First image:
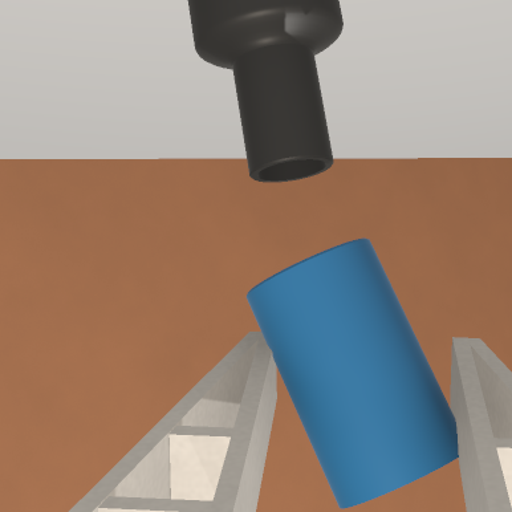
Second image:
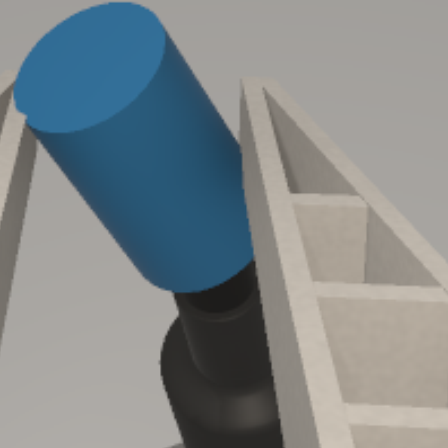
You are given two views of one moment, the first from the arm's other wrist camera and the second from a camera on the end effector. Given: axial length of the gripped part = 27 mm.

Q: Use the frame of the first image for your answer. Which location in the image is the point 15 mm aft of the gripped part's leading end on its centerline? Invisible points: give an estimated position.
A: (359, 379)

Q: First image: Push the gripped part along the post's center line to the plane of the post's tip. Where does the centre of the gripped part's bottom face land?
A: (290, 167)

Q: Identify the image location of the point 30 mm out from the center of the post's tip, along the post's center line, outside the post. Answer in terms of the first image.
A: (331, 406)

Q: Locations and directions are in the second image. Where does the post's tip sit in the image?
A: (216, 278)

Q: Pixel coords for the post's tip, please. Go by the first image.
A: (291, 170)

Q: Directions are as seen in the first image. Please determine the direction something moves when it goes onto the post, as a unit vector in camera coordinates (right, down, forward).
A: [-0.16, -0.95, 0.28]

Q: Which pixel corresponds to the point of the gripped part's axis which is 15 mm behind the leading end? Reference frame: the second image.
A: (141, 142)

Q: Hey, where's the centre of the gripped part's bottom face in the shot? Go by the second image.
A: (200, 225)

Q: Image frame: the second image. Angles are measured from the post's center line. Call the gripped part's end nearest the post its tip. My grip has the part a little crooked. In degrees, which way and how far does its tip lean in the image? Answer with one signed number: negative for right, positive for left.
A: -14°

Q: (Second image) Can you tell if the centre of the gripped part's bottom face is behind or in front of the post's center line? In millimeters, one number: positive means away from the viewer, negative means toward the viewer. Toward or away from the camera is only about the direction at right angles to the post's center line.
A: -2

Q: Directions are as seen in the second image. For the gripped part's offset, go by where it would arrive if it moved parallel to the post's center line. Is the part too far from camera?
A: No

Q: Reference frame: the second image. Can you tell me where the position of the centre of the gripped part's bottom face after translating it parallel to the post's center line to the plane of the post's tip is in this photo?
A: (217, 290)

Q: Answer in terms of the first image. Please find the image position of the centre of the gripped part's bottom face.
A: (307, 266)

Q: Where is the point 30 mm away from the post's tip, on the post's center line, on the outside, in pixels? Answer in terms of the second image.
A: (173, 117)

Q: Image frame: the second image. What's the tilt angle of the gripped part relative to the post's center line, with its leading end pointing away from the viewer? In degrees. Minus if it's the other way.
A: -6

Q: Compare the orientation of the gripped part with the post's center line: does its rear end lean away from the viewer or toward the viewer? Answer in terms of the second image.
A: away

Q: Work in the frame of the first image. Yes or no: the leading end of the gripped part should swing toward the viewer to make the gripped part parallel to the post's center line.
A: no

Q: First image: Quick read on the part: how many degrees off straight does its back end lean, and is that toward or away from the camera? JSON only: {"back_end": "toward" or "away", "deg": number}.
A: {"back_end": "away", "deg": 3}
